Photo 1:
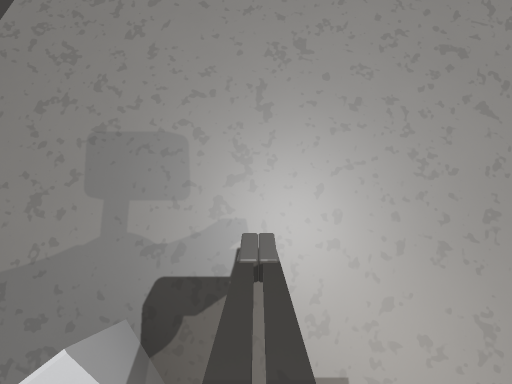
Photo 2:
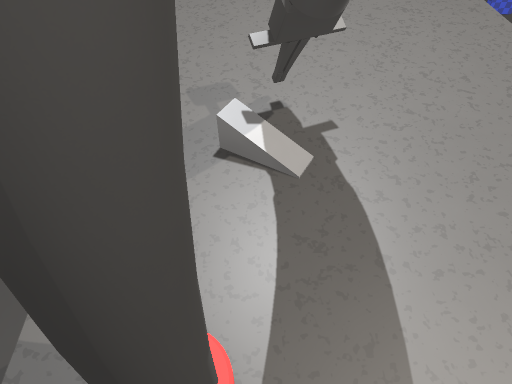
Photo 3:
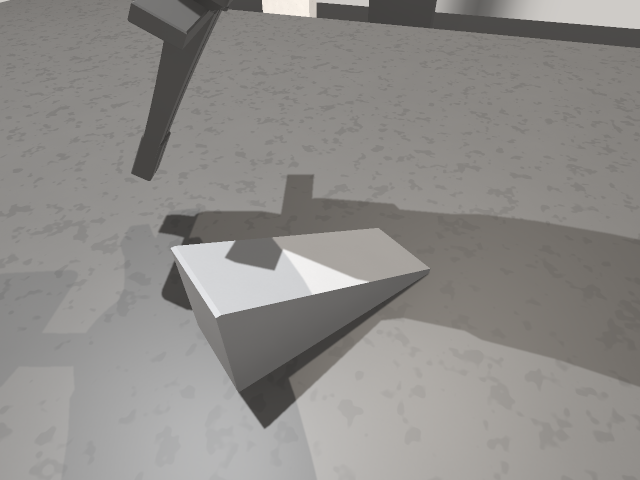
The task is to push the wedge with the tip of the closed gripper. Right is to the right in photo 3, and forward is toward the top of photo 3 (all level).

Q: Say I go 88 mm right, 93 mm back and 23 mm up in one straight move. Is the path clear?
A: Yes.
